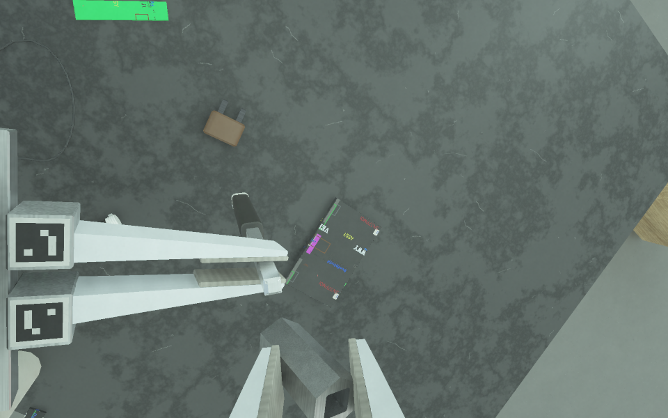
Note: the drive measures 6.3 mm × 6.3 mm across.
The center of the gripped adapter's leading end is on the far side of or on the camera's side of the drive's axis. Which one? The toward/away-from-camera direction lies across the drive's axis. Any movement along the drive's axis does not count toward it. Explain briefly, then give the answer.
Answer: Leading end at (278,338), drive at (273,287)
Gap along the axis ≈ 29.0 mm
Pushed straight on, it lands at (265,297)
Its miss has a component of 6.6 px away from the camera
Scale that way ≈ 2.57 px/mm
Offset = 6.6 / 2.57 = 2.6 mm
Answer: Far side

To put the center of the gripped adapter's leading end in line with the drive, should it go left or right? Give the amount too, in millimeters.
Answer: Right, 3.6 mm

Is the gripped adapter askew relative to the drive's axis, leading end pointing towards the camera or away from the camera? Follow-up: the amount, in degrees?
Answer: Towards, 9°

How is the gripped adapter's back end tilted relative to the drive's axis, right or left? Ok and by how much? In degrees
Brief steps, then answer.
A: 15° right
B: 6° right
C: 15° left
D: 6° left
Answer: Leading end at (278,338)
30 mm back along its center line: (336,403)
If it were straight, that would be at (300,405)
The difference has a component of 35.4 px right
At about 4.44 px/mm, that's 35.4 / 4.44 = 8.0 mm
Its back end leans asin(8.0 / 30) = 15° that way, so its leading end points left
Answer: A

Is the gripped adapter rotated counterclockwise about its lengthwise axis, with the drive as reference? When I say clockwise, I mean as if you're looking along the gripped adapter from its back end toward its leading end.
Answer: No

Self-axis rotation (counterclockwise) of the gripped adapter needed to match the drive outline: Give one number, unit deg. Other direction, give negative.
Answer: +8

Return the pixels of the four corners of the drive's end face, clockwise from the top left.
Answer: (265,282), (279,279), (280,293), (266,295)

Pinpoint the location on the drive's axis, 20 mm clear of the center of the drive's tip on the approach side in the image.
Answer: (282,312)

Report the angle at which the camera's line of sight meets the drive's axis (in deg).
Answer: 24°

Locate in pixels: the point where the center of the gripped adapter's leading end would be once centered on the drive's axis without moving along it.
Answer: (287,326)
